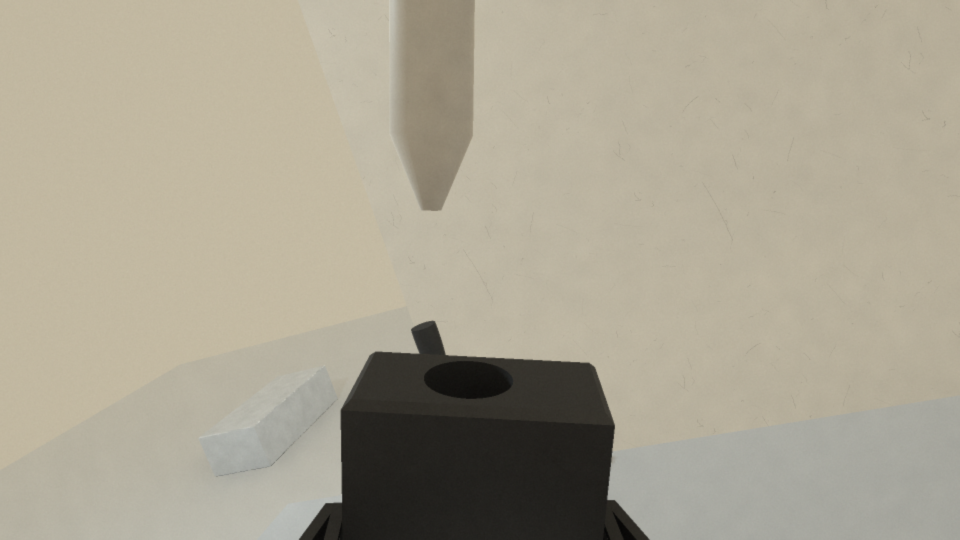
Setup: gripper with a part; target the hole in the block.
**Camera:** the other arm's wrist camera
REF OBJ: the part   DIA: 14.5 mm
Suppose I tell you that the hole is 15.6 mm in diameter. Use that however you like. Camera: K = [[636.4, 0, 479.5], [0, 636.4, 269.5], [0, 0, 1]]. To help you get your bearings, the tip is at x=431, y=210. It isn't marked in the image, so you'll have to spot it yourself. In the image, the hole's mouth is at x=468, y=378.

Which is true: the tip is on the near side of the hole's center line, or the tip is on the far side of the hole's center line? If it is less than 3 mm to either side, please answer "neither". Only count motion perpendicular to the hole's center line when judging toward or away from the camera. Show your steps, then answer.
Tip at x=431, y=210, hole at x=468, y=378
Gap along the axis ≈ 27.8 mm
Pushed straight in, it lands at x=427, y=357
Its miss has a component of 20.5 px to the far side
Scale that way ≈ 2.24 px/mm
Offset = 20.5 / 2.24 = 9.2 mm
=> Far side

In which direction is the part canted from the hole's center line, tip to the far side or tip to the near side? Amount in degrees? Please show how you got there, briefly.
Tip at x=431, y=210
30 mm back along its center line: x=432, y=33
If it were straight, that would be at x=435, y=29
The difference has a component of 2.6 px to the far side
At about 0.65 px/mm, that's 2.6 / 0.65 = 4.0 mm
Its back end leans asin(4.0 / 30) = 8° that way, so its tip points to the near side
=> Near side, 8°

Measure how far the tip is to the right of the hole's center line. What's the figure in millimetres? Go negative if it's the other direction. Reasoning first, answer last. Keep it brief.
Tip at x=431, y=210, hole at x=468, y=378
Gap along the axis ≈ 27.8 mm
Pushed straight in, it lands at x=427, y=357
Its miss has a component of 41.4 px left
Scale that way ≈ 5.53 px/mm
Offset = 41.4 / 5.53 = 7.5 mm
=> -7.5

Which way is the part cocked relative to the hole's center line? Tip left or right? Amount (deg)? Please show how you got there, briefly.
Tip at x=431, y=210
30 mm back along its center line: x=432, y=33
If it were straight, that would be at x=435, y=29
The difference has a component of 3.8 px left
At about 5.99 px/mm, that's 3.8 / 5.99 = 0.6 mm
Its back end leans asin(0.6 / 30) = 1° that way, so its tip points right
=> Right, 1°

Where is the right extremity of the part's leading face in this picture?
x=441, y=210

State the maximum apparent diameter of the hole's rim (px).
89 px

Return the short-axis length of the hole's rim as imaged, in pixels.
38 px

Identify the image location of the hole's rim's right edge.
x=513, y=379

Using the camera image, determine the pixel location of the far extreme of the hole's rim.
x=467, y=360

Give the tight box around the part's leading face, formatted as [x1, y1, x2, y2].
[420, 210, 441, 210]

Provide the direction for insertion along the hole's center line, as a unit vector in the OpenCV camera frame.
[-0.04, 0.97, 0.26]

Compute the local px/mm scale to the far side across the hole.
2.4

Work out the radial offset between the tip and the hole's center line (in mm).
11.8 mm
